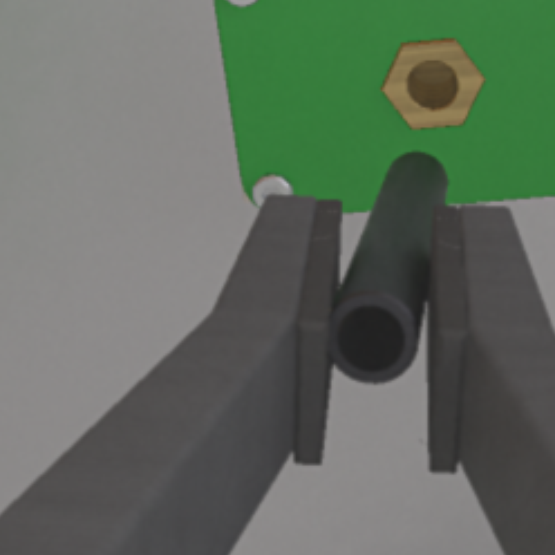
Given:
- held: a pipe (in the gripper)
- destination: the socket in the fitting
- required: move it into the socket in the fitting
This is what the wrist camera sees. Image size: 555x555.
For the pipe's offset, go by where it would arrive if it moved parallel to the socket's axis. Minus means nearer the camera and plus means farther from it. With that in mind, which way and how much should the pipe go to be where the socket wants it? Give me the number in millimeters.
+0.7 mm
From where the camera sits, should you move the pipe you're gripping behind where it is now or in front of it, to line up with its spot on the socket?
Behind
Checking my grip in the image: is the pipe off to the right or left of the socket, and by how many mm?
Left, 1.7 mm
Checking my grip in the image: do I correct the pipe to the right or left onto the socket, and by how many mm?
Right, 1.7 mm
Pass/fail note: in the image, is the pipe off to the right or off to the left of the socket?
Off to the left
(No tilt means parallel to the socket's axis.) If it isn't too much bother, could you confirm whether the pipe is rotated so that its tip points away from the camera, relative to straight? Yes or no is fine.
Yes
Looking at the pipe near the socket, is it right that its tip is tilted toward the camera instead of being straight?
No
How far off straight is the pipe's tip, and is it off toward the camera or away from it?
8°, away from the camera
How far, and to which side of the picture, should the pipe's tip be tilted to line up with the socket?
3° to the left
